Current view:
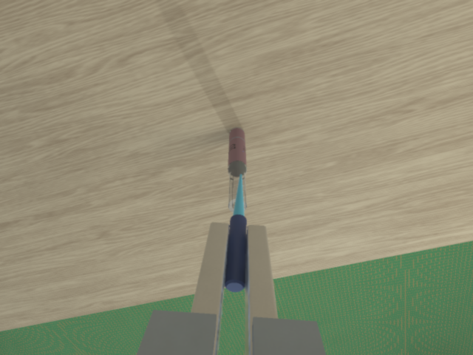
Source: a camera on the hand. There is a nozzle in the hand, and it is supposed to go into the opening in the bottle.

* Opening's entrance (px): [237, 206]
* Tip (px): [240, 174]
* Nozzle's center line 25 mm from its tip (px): [239, 198]
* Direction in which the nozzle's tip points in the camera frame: [0.05, -0.61, 0.79]
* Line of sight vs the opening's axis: 37 degrees
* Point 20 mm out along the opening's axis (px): [237, 223]
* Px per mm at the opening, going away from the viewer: 1.1
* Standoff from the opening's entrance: 4 mm
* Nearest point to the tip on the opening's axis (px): [237, 209]
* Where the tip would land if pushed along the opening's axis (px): [240, 172]

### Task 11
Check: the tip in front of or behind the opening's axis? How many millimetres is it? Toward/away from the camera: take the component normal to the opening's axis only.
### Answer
30 mm in front

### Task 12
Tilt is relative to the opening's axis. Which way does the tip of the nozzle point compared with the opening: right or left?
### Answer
Right

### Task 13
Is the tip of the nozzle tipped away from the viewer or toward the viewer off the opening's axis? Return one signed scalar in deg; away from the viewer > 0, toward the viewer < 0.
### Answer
-6

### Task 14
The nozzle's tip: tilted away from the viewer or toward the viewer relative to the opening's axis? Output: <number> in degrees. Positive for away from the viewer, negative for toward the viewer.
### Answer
-6

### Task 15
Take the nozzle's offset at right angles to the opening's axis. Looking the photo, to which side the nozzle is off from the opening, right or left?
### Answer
Right

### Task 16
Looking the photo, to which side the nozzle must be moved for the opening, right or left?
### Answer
Left
